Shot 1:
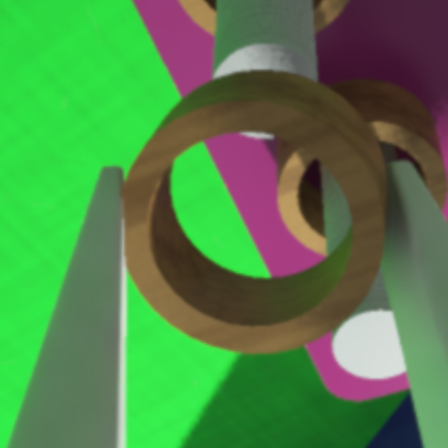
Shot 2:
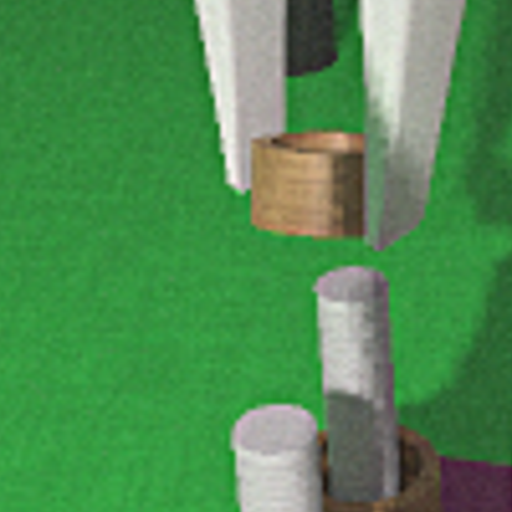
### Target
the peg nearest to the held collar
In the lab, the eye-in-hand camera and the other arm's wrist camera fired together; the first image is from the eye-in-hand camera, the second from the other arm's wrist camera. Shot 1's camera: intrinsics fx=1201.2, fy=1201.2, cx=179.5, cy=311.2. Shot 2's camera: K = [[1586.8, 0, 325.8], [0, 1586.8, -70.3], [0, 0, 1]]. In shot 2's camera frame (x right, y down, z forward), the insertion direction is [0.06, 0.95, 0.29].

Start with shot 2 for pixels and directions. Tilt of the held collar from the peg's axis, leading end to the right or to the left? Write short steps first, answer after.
Leading end at (331, 221)
10 mm back along its center line: (332, 167)
If it were straight, that would be at (327, 172)
The difference has a component of 4.5 px to the right
At about 5.48 px/mm, that's 4.5 / 5.48 = 0.8 mm
Its tail end leans asin(0.8 / 10) = 5° that way, so its leading end points to the left
Final answer: left
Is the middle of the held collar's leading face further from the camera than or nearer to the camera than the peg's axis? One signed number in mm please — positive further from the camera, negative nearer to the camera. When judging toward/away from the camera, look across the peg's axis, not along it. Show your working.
Shot 2: leading end at (331, 221), peg at (352, 284)
Shot 1: leading end at (263, 190), peg at (264, 92)
Let g be the gap along the axis, d the offset away from shot 2's camera, and s the offset to the right in shot 2
s ≈ -3.1 mm
In shot 2 it looks 11.5 mm out along the axis: 0.87 g + 0.49 d = 11.5
In shot 1 it looks 11.7 mm out along the axis: 0.5 g - 0.67 d - 0.55 s = 11.7
Solving: g = 15.2 mm, d = -3.6 mm
Final answer: -3.6
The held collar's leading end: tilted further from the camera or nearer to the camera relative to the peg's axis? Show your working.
If it were straight, the held collar would be seen about 63° from end-on
It's seen about 79° from end-on
Its tail end leans 79 - 63 = 16° further from the camera, so its leading end points nearer to the camera
Final answer: nearer
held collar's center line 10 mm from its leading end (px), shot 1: (253, 218)
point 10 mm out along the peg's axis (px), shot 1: (264, 133)
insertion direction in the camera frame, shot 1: [0.05, -0.65, 0.76]
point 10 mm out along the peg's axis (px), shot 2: (348, 237)
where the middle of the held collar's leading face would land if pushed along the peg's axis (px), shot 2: (336, 295)
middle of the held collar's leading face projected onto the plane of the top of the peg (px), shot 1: (263, 123)
